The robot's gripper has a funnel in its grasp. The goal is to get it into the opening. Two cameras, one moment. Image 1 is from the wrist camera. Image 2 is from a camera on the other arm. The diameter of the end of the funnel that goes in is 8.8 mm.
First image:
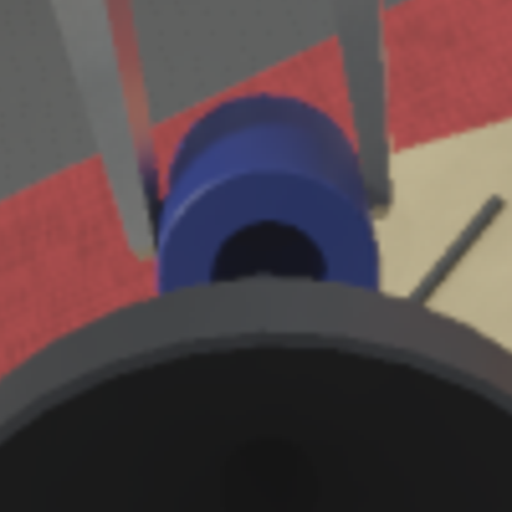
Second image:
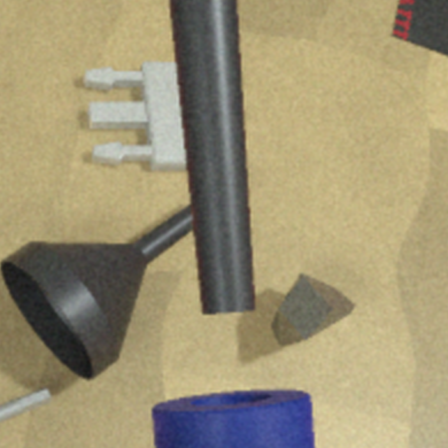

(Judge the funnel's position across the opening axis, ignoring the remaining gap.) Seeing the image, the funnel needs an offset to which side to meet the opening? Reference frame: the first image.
The right
